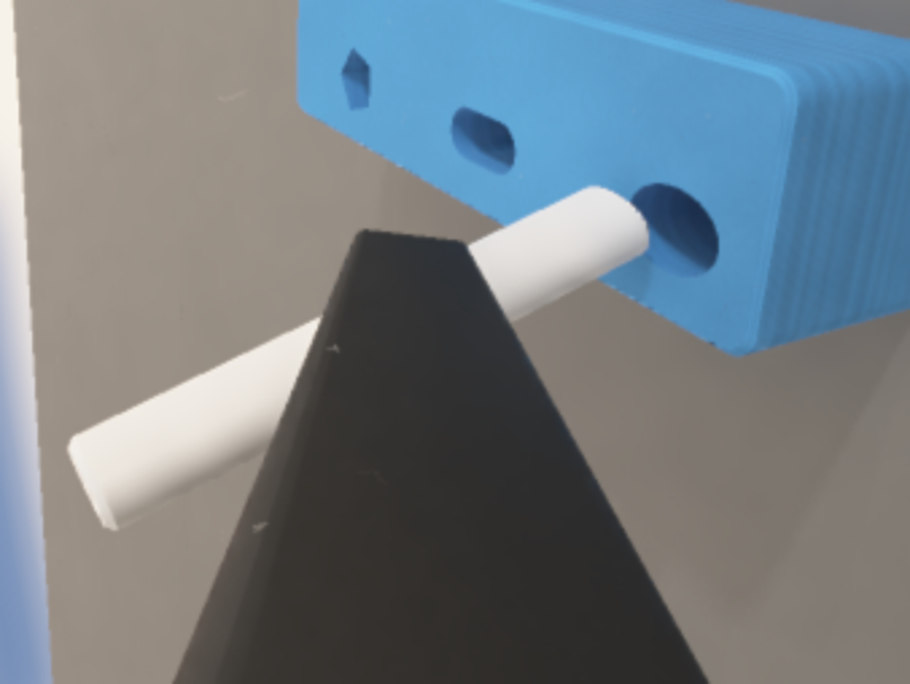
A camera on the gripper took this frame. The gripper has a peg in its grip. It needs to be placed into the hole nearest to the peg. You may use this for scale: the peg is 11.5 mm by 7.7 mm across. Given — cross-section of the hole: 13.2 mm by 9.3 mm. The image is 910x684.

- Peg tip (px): (616, 219)
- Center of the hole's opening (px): (671, 230)
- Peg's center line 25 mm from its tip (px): (423, 316)
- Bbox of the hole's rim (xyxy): [627, 183, 719, 277]
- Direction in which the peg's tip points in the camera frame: [0.85, -0.38, 0.38]
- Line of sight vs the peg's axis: 57.1 degrees
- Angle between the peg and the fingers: 59.1 degrees
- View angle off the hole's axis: 47.0 degrees
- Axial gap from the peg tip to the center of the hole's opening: 2 mm
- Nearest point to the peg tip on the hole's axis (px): (658, 232)
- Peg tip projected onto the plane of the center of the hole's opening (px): (629, 216)
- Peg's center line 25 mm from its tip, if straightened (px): (418, 254)

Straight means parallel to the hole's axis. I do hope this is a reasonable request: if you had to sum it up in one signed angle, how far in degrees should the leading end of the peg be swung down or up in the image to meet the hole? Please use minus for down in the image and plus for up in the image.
-14.0°

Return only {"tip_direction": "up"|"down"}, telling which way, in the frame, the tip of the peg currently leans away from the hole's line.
{"tip_direction": "up"}

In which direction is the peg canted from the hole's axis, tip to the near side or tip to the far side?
Near side

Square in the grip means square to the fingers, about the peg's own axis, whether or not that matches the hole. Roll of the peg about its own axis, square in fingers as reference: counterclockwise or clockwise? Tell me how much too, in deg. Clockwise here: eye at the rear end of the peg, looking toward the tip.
Counterclockwise, 16.9 degrees

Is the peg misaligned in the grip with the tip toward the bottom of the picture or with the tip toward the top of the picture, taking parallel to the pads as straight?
Up

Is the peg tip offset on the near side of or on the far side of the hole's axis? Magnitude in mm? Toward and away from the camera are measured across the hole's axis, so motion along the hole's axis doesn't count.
Far side, 6 mm

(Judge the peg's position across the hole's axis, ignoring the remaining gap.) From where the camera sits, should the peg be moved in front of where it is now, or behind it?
in front

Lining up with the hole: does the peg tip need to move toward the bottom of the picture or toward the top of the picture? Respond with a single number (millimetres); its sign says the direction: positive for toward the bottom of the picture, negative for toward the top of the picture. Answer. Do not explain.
2

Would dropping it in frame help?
Yes

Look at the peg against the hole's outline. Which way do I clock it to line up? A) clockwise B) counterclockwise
A

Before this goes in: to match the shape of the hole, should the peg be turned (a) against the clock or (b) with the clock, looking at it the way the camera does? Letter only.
b

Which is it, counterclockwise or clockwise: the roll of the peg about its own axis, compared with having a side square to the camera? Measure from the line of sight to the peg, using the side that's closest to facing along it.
Clockwise
